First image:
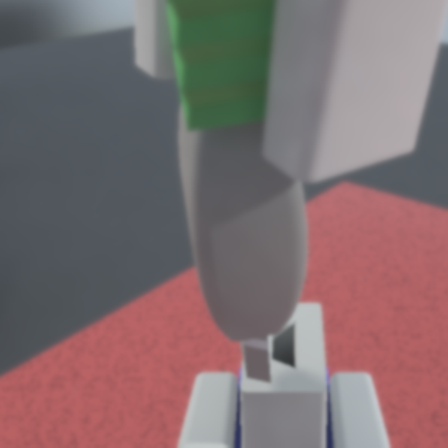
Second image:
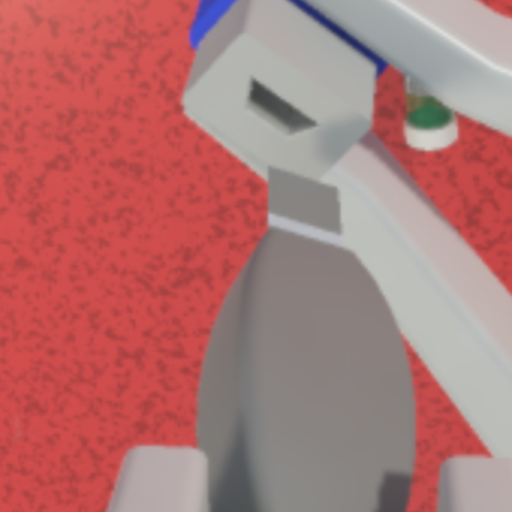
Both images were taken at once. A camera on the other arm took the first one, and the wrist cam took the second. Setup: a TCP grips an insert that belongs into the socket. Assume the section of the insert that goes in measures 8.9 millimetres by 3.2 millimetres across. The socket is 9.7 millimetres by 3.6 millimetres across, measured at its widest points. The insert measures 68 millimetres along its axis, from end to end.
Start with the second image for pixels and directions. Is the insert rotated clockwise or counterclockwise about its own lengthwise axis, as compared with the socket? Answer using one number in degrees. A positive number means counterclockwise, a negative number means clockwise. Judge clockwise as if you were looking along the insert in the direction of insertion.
12
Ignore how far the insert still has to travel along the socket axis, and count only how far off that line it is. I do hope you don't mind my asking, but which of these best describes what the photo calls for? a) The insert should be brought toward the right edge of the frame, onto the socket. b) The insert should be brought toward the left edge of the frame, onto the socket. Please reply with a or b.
b
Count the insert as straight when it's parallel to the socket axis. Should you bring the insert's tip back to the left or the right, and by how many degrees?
The right, 8°
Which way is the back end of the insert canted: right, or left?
It's canted right.
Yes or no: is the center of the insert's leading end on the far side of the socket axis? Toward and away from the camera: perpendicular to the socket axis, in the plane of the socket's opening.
Yes
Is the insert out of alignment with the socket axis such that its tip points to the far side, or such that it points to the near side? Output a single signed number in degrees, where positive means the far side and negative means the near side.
-7
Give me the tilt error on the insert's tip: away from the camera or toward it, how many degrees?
Toward the camera, 7°
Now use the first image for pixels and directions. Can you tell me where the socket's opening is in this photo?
(283, 343)
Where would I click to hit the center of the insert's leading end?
(254, 359)
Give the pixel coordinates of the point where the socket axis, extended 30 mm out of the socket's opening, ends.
(283, 173)
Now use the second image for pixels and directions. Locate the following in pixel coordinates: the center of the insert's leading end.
(297, 185)
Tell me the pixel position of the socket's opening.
(276, 113)
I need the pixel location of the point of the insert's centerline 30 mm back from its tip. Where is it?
(305, 408)
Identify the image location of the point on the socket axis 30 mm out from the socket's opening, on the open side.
(242, 290)
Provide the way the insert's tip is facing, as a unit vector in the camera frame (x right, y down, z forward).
[-0.05, -0.54, 0.84]
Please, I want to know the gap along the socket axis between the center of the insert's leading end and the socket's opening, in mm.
3.2 mm
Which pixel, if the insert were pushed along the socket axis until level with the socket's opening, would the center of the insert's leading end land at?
(300, 168)
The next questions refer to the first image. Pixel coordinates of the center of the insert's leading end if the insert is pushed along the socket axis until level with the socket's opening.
(254, 377)
